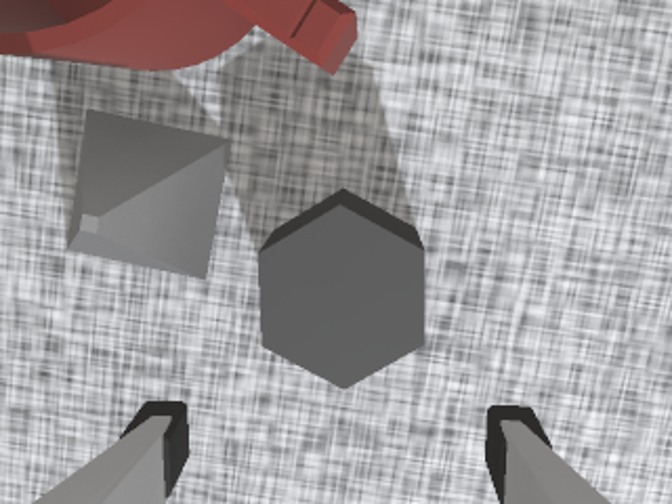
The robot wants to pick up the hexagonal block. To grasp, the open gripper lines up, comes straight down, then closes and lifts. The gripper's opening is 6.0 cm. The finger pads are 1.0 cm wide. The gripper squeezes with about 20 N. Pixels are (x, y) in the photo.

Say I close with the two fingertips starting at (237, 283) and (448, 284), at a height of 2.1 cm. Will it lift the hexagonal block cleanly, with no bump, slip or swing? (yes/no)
yes
